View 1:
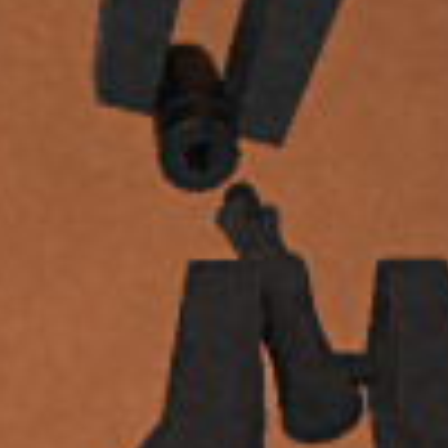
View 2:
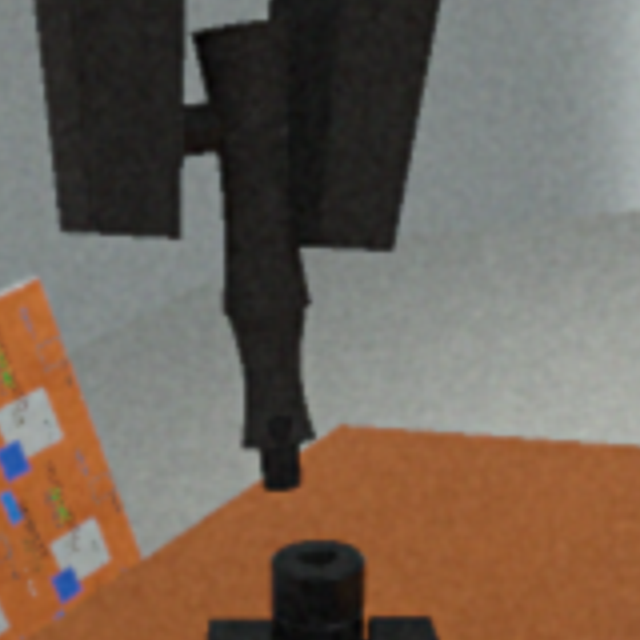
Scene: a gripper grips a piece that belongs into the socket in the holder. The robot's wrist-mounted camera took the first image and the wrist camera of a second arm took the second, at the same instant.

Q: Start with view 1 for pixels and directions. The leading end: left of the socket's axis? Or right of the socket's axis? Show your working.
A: Leading end at (239, 195), socket at (199, 158)
Gap along the axis ≈ 8.8 mm
Pushed straight in, it lands at (229, 159)
Its miss has a component of 28.4 px right
Scale that way ≈ 7.57 px/mm
Offset = 28.4 / 7.57 = 3.8 mm
Answer: Right

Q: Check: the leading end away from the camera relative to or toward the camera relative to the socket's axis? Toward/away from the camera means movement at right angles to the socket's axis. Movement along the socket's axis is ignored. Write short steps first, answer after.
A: View 1: leading end at (239, 195), socket at (199, 158)
View 2: leading end at (282, 485), socket at (317, 557)
Let g be the gap along the axis, d the offset away from view 1's camera, and s the offset to the right in view 1
s ≈ 3.8 mm
In view 1 it looks 5.6 mm out along the axis: 0.51 g + 0.86 d - 0.02 s = 5.6
In view 2 it looks 7.7 mm out along the axis: 0.92 g + 0.33 d - 0.23 s = 7.7
Solving: g = 8.8 mm, d = 1.4 mm
Answer: Away

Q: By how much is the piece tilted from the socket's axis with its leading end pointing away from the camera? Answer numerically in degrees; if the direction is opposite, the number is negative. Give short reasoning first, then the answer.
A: Leading end at (239, 195)
30 mm back along its center line: (298, 349)
If it were straight, that would be at (279, 348)
The difference has a component of 5.9 px away from the camera
At about 7.05 px/mm, that's 5.9 / 7.05 = 0.8 mm
Its back end leans asin(0.8 / 30) = 2° that way, so its leading end points toward the camera
Answer: -2

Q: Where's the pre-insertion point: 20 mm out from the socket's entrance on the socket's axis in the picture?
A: (219, 244)

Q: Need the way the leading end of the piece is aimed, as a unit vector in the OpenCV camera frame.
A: [-0.20, -0.69, 0.70]

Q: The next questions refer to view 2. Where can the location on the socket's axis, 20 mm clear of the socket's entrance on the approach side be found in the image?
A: (318, 374)

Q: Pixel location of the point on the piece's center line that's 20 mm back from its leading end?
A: (264, 284)

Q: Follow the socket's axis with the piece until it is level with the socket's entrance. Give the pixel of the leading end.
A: (283, 561)

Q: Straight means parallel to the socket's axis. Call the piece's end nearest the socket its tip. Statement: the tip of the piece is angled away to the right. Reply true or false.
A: true

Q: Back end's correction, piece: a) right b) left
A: a
